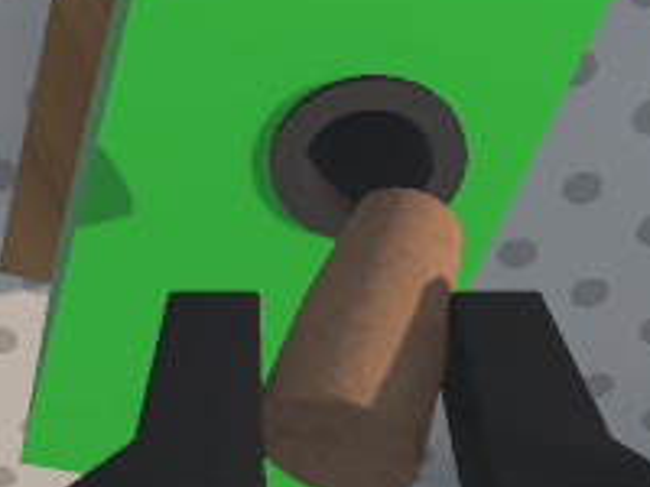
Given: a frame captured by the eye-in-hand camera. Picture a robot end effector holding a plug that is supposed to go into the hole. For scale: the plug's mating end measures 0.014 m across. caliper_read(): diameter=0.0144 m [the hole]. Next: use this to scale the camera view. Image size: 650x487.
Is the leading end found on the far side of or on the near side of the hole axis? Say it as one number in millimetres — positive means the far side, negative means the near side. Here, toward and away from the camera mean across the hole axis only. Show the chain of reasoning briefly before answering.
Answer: Leading end at [407, 227], hole at [368, 165]
Gap along the axis ≈ 15.6 mm
Pushed straight in, it lands at [390, 139]
Its miss has a component of 21.6 px to the near side
Scale that way ≈ 7.55 px/mm
Offset = 21.6 / 7.55 = 2.9 mm
Answer: -2.9
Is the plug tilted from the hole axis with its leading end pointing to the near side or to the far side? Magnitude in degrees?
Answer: 5 degrees to the near side
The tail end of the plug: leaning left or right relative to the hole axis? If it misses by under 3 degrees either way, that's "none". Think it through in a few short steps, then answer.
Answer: Leading end at [407, 227]
20 mm back along its center line: [353, 387]
If it were straight, that would be at [436, 371]
The difference has a component of 84.3 px left
At about 11.71 px/mm, that's 84.3 / 11.71 = 7.2 mm
Its tail end leans asin(7.2 / 20) = 21° that way, so its leading end points right
Answer: Left
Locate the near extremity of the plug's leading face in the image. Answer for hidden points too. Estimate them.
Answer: [399, 187]
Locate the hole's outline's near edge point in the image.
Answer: [358, 111]
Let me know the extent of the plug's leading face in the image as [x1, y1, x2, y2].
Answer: [355, 187, 462, 265]
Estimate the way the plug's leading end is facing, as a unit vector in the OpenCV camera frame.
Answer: [0.33, -0.67, 0.66]
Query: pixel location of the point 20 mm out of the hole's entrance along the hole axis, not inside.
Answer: [387, 283]
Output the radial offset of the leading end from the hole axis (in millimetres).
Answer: 4.0
